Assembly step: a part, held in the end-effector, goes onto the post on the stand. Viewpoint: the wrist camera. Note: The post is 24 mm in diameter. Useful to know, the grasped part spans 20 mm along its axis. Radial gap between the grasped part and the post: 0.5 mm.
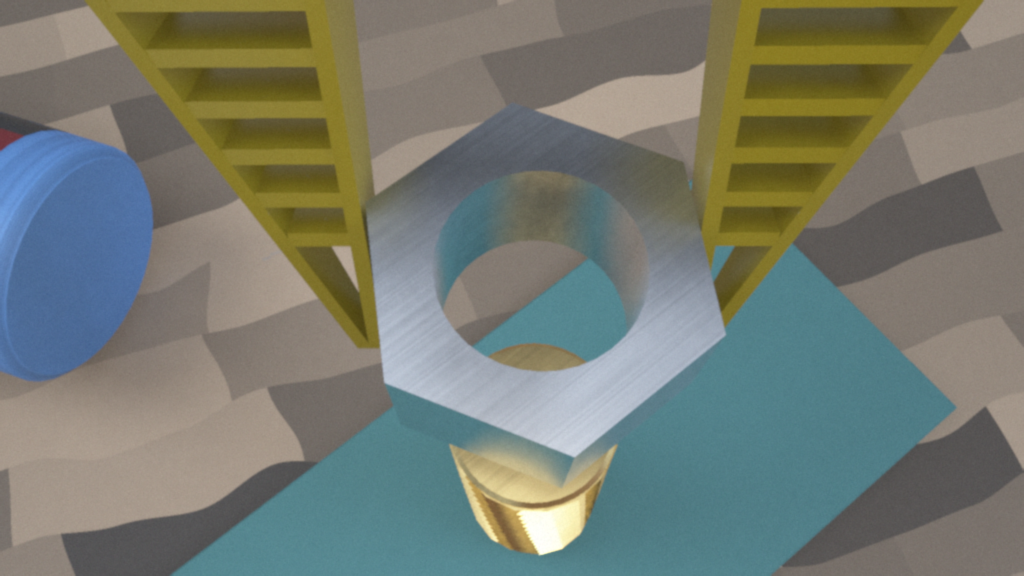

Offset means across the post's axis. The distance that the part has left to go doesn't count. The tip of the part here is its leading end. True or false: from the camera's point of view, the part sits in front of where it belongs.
False

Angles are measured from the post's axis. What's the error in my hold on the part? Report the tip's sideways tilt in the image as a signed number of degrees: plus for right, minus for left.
-2.2°

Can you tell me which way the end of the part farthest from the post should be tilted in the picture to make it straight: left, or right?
Left
